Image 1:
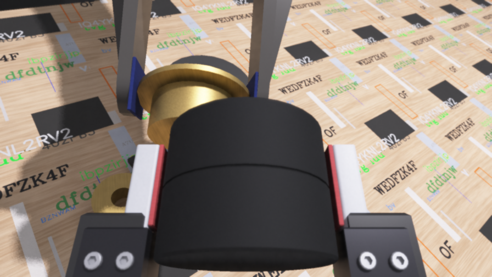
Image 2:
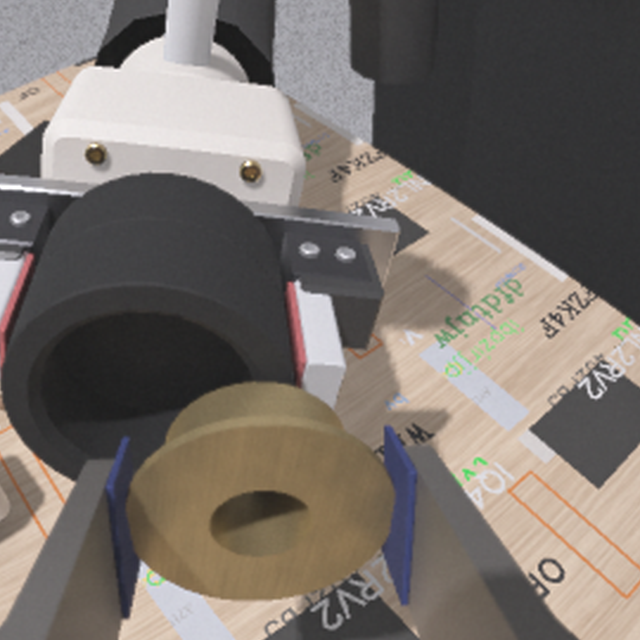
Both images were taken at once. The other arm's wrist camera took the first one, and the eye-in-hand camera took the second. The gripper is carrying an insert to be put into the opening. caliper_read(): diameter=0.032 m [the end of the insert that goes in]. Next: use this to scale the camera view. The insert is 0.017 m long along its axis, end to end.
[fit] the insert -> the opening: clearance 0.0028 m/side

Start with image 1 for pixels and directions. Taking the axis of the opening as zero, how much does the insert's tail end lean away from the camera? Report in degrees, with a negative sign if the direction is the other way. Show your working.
Leading end at [192, 137]
10 mm back along its center line: [194, 114]
If it were straight, that would be at [194, 114]
The difference has a component of 0.8 px toward the camera
At about 1.42 px/mm, that's 0.8 / 1.42 = 0.6 mm
Its tail end leans asin(0.6 / 10) = 3° that way, so its leading end points away from the camera
Answer: -3
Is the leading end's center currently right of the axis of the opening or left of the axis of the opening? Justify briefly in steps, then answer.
Leading end at [192, 137], opening at [245, 139]
Gap along the axis ≈ 3.6 mm
Pushed straight in, it lands at [191, 146]
Its miss has a component of 54.1 px left
Scale that way ≈ 2.83 px/mm
Offset = 54.1 / 2.83 = 19.1 mm
Answer: left
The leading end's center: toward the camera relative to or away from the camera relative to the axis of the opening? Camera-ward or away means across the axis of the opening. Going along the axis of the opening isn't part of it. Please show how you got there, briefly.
Image 1: leading end at [192, 137], opening at [245, 139]
Image 2: leading end at [255, 453], opening at [146, 407]
Let g be the gap along the axis, d the offset away from image 1's camera, and s the offset to the right in image 1
s ≈ -19.1 mm
In image 1 it looks 0.8 mm out along the axis: 0.88 g - 0.47 d - 0.05 s = 0.8
In image 2 it looks 6.1 mm out along the axis: 0.69 g + 0.72 d + 0.08 s = 6.1
Solving: g = 3.6 mm, d = 7.1 mm
Answer: away
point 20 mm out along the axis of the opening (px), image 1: [245, 93]
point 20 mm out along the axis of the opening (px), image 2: [137, 497]
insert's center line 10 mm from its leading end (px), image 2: [258, 494]
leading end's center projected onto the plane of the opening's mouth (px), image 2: [255, 438]
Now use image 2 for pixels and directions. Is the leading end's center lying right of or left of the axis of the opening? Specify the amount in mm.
19.1 mm right
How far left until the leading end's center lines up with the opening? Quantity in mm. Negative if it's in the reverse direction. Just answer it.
19.1
